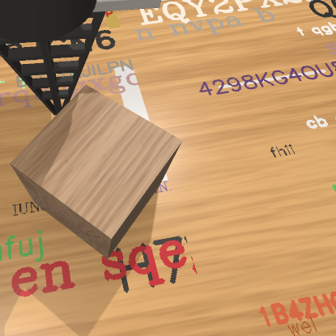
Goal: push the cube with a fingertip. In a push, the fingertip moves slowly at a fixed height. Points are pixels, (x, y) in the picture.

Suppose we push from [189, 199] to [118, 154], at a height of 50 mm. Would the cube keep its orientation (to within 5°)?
No

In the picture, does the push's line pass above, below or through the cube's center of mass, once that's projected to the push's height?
Above it
